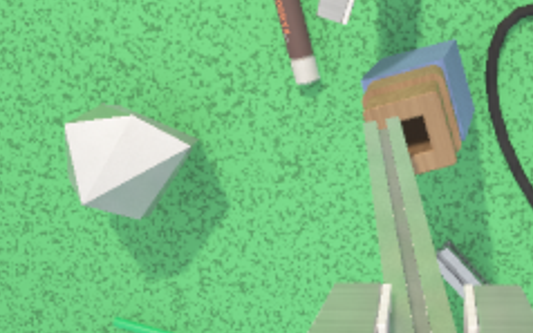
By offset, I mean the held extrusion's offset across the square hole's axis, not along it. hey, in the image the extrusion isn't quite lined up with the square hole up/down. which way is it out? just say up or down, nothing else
up

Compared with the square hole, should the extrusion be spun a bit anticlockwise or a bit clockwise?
anticlockwise

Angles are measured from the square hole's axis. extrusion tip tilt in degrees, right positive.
-7

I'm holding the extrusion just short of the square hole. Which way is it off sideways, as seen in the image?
Left.

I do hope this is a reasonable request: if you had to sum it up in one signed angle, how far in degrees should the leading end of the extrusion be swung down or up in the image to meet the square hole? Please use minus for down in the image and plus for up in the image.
-6°

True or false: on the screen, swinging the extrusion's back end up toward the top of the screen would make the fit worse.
False
